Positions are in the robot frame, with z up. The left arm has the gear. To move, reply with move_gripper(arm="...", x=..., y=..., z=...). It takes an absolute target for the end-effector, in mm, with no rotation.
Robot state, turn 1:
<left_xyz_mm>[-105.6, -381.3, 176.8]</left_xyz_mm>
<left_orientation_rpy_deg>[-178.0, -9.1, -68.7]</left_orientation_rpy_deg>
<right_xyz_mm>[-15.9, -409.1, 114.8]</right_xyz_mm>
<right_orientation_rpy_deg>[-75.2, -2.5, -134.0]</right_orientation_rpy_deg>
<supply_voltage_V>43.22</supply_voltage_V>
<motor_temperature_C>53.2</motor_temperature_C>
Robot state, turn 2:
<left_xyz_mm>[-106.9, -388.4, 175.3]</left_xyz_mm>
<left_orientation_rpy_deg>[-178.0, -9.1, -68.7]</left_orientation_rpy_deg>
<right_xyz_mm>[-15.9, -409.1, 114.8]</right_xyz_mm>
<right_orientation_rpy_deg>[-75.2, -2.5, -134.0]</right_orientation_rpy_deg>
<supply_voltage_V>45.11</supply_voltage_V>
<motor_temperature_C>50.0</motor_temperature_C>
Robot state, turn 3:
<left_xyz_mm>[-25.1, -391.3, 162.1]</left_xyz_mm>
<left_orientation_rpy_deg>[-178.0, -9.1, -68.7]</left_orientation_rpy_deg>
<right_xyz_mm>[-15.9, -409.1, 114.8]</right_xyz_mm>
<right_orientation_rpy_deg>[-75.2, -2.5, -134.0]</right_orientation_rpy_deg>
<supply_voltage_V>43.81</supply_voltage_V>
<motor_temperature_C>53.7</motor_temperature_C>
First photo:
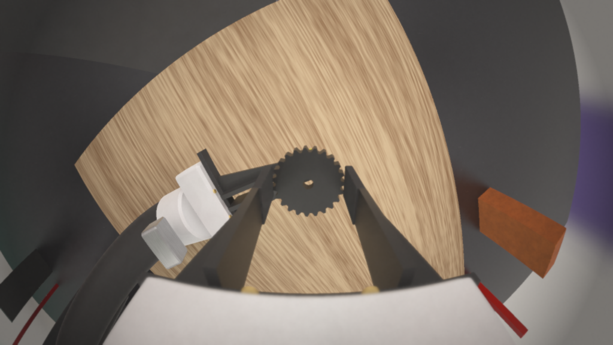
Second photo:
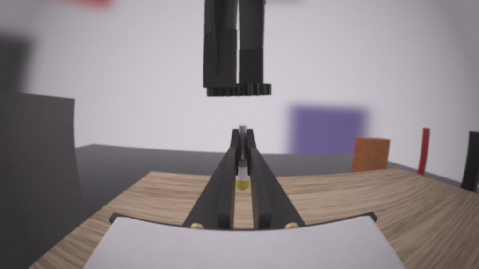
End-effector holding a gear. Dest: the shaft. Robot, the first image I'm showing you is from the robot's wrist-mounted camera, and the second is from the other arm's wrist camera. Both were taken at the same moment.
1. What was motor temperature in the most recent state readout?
53.7 C
